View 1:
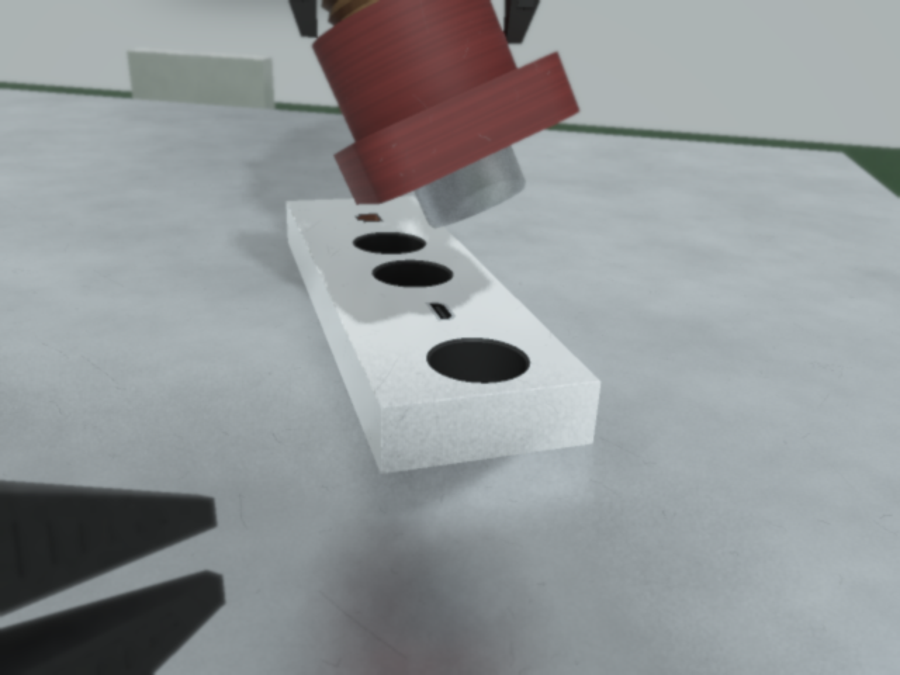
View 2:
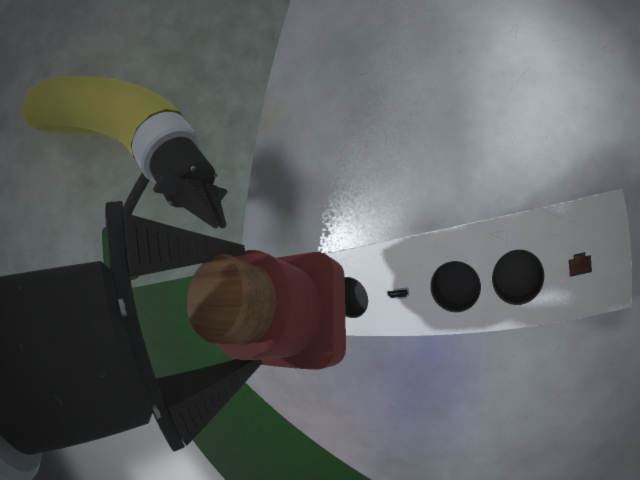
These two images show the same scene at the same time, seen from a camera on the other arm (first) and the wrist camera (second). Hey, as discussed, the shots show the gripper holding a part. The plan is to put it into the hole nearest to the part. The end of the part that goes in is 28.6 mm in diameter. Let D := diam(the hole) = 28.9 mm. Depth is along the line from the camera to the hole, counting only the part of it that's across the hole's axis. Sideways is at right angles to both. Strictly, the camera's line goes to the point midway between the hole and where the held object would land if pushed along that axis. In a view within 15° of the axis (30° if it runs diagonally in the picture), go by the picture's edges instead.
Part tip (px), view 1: (478, 206)
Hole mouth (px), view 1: (478, 359)
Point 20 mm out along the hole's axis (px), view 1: (481, 296)
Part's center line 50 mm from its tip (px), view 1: (401, 25)
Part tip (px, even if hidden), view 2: (306, 315)
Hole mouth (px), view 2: (349, 297)
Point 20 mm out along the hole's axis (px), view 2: (332, 306)
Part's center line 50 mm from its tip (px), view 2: (249, 305)
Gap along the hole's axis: 45.8 mm
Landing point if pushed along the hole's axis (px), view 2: (349, 294)
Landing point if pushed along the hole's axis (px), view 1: (470, 359)

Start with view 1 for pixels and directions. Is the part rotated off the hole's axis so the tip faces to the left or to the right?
Right

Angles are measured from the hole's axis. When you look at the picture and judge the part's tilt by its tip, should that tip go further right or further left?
The tip should go further left.

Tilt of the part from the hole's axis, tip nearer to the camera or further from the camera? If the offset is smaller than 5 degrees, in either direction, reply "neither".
Nearer

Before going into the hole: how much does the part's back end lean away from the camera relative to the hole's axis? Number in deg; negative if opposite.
+7.6

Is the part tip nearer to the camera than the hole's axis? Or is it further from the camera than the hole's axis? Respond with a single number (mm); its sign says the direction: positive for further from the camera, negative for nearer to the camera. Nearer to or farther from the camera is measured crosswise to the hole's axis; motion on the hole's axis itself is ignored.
-0.2
